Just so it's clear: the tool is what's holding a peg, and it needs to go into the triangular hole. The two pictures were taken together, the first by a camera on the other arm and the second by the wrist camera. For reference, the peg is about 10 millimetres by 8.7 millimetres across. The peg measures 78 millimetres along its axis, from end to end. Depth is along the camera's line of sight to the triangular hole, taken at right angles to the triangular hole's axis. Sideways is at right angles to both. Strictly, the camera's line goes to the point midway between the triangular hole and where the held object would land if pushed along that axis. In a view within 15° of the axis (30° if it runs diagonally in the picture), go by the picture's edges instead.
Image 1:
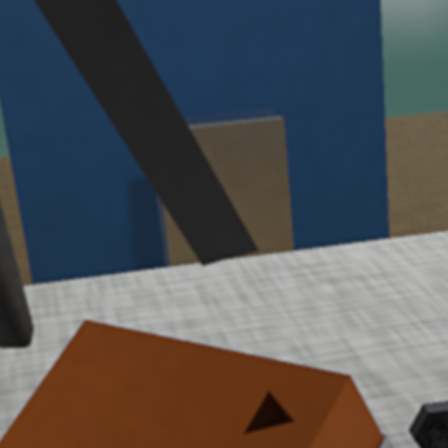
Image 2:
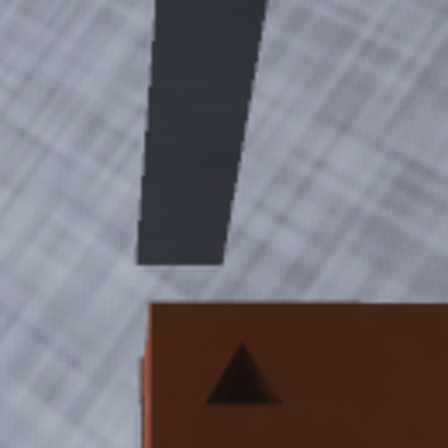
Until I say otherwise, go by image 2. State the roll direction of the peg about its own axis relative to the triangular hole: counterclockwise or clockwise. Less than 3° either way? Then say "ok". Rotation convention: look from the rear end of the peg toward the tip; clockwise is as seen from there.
ok
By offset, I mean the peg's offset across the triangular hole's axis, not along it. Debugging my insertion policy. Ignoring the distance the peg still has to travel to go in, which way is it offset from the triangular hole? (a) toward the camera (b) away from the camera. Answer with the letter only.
b
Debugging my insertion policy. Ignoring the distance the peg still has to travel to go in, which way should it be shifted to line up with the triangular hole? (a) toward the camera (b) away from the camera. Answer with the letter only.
a
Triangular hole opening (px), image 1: [268, 415]
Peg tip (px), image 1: [231, 246]
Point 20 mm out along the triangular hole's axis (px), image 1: [225, 349]
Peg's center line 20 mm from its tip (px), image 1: [177, 156]
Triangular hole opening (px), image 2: [243, 383]
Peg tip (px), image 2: [178, 242]
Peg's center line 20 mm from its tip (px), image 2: [188, 157]
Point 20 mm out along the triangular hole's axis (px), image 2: [257, 320]
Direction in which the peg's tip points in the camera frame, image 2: [-0.05, 0.56, 0.83]
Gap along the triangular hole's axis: 35.4 mm
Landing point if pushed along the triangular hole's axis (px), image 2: [164, 362]
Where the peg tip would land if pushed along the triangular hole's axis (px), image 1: [306, 374]
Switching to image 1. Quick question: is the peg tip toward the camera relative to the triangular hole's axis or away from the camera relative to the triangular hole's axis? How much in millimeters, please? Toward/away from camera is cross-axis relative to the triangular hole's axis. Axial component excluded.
3.8 mm away
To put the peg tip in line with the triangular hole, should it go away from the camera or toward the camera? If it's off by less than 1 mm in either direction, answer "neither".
Toward
